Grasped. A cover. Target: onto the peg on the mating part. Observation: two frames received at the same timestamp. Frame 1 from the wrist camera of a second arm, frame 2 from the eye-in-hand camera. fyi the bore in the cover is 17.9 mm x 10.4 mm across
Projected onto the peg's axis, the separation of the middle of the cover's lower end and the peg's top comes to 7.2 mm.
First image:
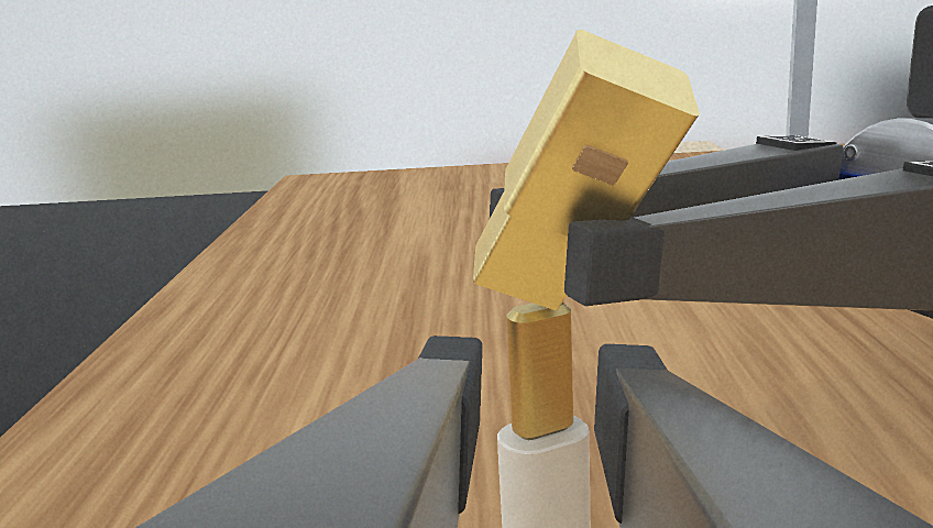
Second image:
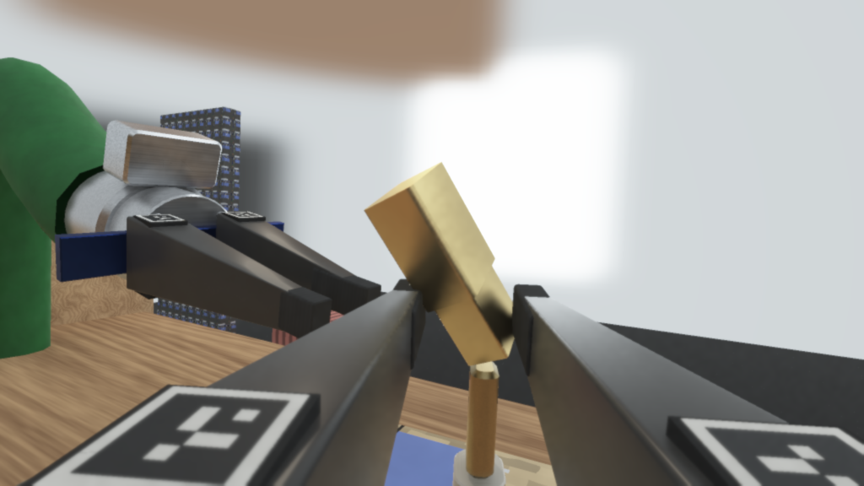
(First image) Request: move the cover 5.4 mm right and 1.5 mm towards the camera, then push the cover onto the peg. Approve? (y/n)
No. Swing the cover's upper end 26 degrees left and 24 degrees away from the camera, pivoting on its bottom. Roll it 24 degrees counterclockwise, as seen from its upper end. Then make that move, and push it straight on.

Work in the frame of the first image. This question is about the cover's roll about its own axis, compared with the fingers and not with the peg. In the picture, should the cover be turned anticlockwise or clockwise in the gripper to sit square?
anticlockwise

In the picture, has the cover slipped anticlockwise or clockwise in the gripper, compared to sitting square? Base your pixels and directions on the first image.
clockwise

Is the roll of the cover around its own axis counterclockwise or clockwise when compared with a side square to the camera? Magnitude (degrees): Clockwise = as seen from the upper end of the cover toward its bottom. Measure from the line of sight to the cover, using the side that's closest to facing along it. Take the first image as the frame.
19 degrees counterclockwise

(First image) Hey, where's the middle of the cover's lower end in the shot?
(515, 277)

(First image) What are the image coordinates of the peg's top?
(538, 305)

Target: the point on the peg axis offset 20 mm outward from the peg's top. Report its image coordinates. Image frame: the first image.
(535, 228)

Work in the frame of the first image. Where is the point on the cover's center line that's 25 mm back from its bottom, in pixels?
(559, 203)

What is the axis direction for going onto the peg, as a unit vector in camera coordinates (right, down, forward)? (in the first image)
[0.06, 0.95, 0.31]

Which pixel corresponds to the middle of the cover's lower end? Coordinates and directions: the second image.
(495, 340)

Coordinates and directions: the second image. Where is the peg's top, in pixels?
(484, 364)

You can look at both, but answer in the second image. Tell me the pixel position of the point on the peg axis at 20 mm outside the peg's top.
(487, 305)

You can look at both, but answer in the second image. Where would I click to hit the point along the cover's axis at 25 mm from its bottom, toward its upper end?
(460, 280)

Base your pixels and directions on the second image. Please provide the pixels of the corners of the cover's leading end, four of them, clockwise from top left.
(485, 325), (521, 316), (508, 358), (467, 367)

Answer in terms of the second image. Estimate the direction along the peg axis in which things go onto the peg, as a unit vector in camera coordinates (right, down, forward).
[-0.05, 1.00, 0.05]

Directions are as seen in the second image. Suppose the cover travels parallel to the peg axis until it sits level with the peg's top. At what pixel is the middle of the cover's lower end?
(494, 361)

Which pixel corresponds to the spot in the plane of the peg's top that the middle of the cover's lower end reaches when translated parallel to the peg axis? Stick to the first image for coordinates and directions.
(517, 304)

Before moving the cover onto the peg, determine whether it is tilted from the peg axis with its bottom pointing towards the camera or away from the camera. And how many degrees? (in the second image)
18 degrees away

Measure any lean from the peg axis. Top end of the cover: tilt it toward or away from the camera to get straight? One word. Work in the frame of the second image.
away
